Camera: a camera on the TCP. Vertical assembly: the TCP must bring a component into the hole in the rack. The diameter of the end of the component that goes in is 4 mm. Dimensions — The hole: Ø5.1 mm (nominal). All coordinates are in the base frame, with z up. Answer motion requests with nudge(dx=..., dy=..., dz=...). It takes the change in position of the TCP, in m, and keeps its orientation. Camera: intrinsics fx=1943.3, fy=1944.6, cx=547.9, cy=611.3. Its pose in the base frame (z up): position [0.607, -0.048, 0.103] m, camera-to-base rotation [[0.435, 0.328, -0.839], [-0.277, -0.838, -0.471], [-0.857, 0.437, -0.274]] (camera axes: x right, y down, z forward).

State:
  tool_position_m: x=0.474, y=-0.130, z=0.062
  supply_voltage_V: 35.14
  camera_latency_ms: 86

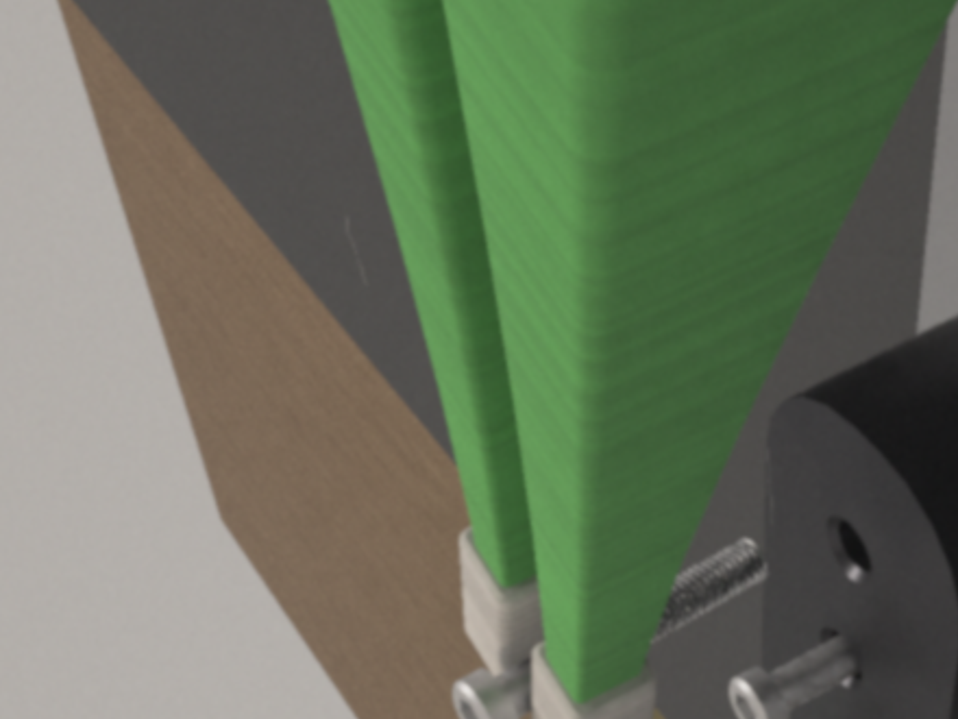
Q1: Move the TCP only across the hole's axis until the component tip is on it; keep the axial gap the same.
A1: nudge(dx=0.002, dy=-0.003, dz=0.000)
